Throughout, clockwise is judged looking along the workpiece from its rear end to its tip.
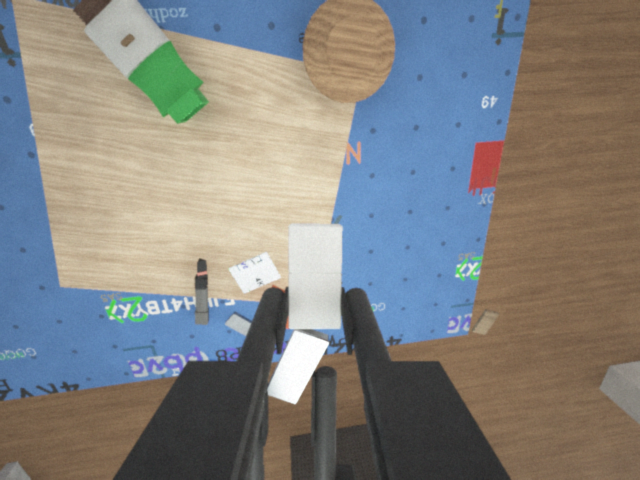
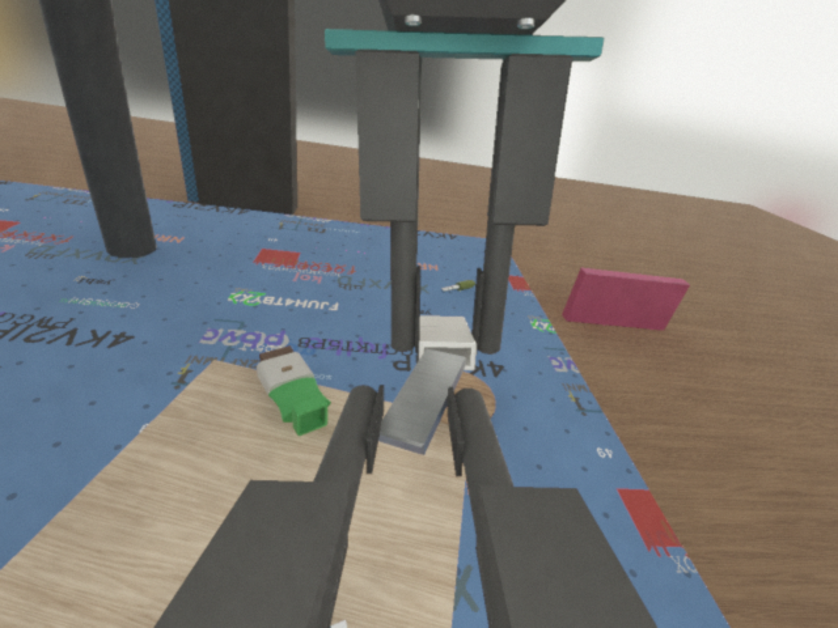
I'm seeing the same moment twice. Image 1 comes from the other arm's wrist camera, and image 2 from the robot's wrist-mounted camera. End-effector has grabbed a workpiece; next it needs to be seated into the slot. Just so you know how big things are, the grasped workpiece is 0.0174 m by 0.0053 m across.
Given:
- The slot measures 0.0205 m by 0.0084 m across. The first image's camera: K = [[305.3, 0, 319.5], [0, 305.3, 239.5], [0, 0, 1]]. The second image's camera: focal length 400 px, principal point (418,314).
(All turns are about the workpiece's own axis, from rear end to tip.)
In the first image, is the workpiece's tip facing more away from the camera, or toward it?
toward
